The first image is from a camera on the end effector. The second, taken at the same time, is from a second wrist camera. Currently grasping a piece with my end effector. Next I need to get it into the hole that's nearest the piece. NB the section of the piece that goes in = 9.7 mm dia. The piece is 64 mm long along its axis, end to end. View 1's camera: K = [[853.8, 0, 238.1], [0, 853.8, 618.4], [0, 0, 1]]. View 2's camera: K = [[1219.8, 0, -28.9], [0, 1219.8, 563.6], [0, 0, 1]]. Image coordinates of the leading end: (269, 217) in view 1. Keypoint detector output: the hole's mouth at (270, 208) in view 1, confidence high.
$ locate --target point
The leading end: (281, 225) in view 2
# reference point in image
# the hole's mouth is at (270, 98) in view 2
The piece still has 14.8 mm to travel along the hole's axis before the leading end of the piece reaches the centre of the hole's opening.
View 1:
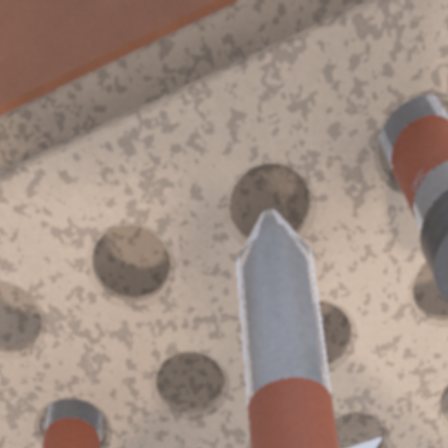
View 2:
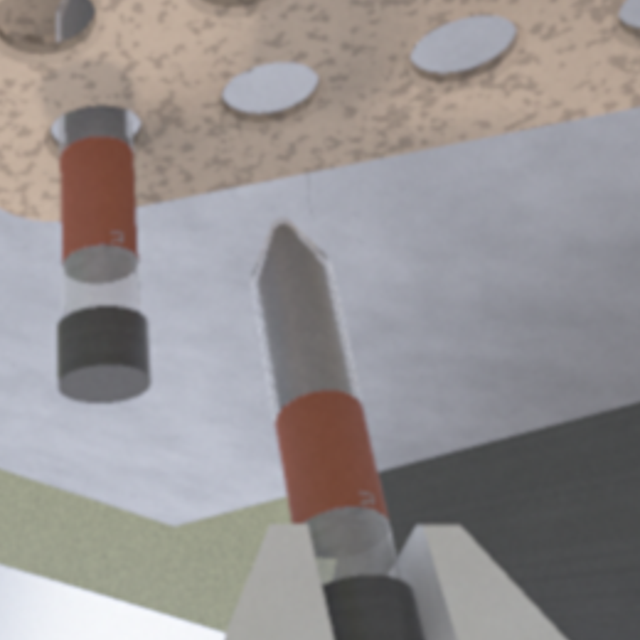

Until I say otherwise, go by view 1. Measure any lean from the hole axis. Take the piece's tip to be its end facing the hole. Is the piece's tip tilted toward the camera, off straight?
Yes.
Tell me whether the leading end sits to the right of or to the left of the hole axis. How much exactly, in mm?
Left, 0.3 mm
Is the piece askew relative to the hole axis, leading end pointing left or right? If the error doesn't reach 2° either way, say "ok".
Right
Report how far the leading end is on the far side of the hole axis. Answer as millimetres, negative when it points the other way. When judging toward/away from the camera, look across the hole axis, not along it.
-5.2
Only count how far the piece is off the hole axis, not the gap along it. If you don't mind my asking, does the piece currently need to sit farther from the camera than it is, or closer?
farther
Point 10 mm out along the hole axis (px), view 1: (276, 238)
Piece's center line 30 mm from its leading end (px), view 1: (289, 397)
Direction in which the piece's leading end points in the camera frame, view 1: [-0.06, -0.90, 0.43]
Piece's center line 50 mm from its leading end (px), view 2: (346, 558)
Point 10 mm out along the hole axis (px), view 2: (276, 168)
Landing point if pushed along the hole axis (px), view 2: (273, 123)
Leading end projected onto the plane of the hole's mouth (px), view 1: (260, 173)
